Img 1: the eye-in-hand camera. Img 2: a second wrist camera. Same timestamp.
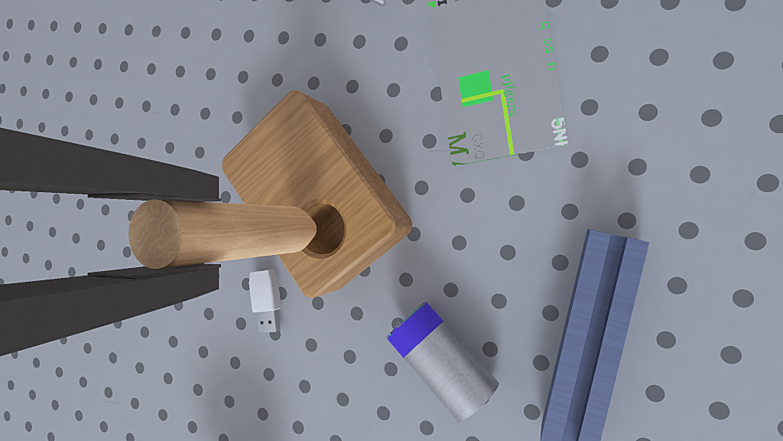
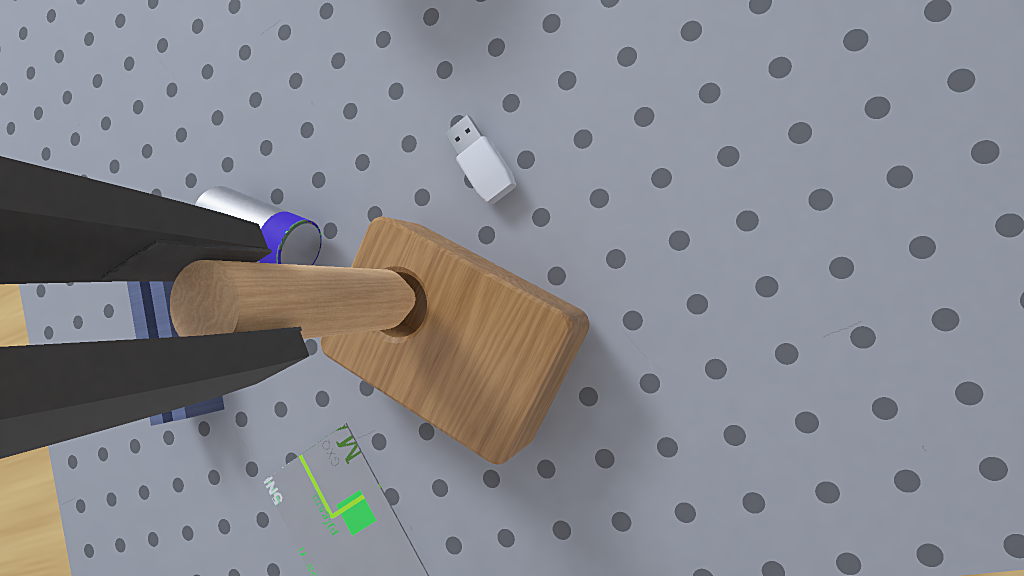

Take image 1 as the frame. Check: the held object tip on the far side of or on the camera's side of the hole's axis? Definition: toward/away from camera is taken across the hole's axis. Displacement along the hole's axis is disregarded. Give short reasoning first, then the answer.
Image 1: tip at (306, 228), hole at (319, 228)
Image 2: tip at (402, 298), hole at (394, 304)
Let g be the gap along the axis, d the offset away from image 1's camera, and s the offset downward in image 1
s ≈ -0.1 mm
In image 1 it looks 6.1 mm out along the axis: 0.48 g + 0.88 d = 6.1
In image 2 it looks -2.7 mm out along the axis: 0.51 g - 0.78 d + 0.35 s = -2.7
Solving: g = 2.9 mm, d = 5.3 mm
Answer: far side

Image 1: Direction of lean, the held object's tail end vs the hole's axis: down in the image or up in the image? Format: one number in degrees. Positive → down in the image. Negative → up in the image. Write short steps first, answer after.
Tip at (306, 228)
50 mm back along its center line: (239, 231)
If it were straight, that would be at (239, 231)
The difference has a component of 0.0 px down in the image
At about 2.63 px/mm, that's 0.0 / 2.63 = 0.0 mm
Its tail end leans asin(0.0 / 50) = 0° that way
Answer: 0
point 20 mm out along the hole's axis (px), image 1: (297, 229)
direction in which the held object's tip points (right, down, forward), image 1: [0.34, 0.00, 0.94]
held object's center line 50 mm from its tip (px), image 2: (314, 301)
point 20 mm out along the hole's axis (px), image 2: (364, 306)
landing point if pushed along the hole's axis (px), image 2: (406, 298)
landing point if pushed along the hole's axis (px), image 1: (309, 228)
